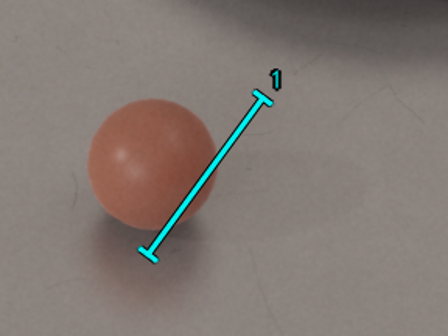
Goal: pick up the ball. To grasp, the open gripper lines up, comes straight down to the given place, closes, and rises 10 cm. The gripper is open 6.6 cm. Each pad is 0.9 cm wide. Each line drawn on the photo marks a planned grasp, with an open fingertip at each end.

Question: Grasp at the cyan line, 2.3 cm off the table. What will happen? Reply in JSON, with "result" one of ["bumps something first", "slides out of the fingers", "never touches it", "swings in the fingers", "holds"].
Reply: {"result": "slides out of the fingers"}
